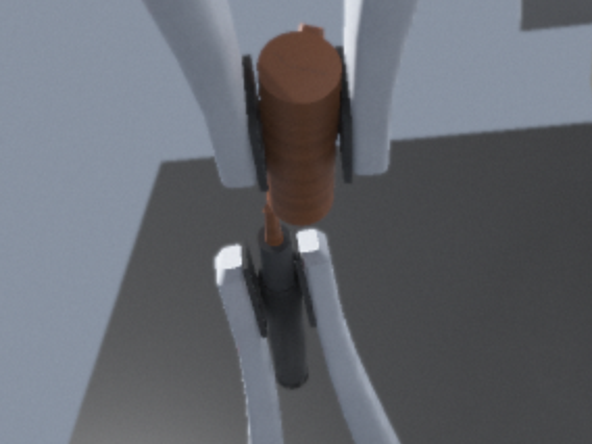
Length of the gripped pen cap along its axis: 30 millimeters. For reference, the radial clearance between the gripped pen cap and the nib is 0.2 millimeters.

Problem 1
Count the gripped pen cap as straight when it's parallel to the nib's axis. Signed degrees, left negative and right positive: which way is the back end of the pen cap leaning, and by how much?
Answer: +1.6°

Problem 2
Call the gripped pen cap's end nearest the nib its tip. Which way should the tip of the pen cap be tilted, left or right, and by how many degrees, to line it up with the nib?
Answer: Right, 1.6 degrees

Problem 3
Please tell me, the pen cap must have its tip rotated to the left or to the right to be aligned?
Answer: To the right.

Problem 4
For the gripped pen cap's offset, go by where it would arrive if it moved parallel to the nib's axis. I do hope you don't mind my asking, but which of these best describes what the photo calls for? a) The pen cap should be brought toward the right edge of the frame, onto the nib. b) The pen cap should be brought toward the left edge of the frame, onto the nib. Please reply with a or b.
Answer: b

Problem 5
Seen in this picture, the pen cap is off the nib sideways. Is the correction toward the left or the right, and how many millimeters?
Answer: Toward the left, 4.8 mm

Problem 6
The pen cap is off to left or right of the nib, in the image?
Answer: Right
